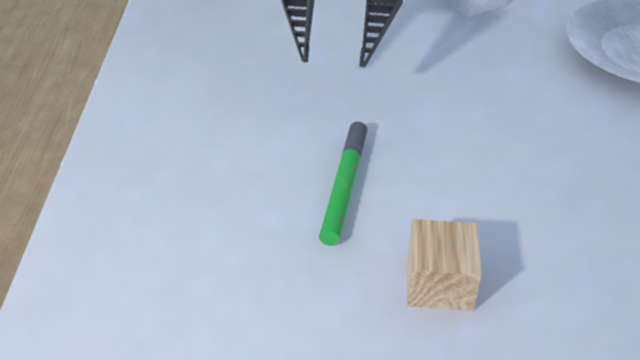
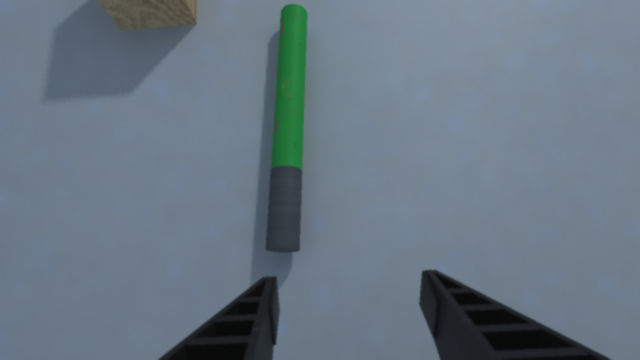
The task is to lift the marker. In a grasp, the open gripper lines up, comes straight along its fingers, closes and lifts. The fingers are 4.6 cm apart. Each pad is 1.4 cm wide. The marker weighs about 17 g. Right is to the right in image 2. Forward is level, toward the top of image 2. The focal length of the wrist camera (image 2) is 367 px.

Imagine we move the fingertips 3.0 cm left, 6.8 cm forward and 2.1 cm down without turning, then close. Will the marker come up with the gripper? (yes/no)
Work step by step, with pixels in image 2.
Open fingertips: (219, 132) and (325, 128)
Their height above the table: 3.9 cm
Way in: clear.
Between the pads: nothing. They close 2.4 cm short of it.
Answer: no

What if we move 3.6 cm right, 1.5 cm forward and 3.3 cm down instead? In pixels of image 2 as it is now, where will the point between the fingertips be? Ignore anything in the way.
(427, 256)

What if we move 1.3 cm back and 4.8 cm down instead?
(341, 325)

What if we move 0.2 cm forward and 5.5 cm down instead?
(340, 290)

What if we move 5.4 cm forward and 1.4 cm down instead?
(343, 152)
